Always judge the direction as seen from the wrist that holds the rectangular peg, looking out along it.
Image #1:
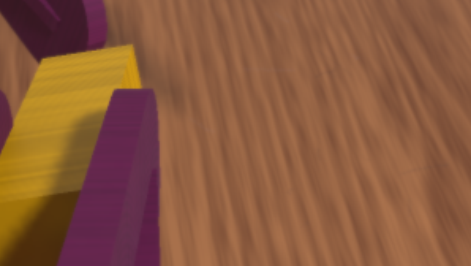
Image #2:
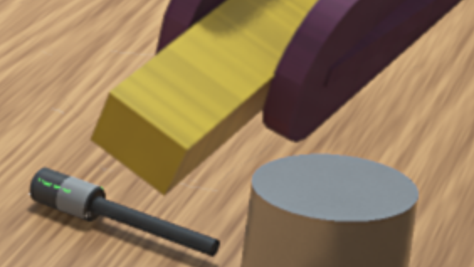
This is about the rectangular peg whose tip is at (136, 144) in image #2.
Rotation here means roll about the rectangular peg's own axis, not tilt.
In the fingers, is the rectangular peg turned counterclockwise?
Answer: Yes
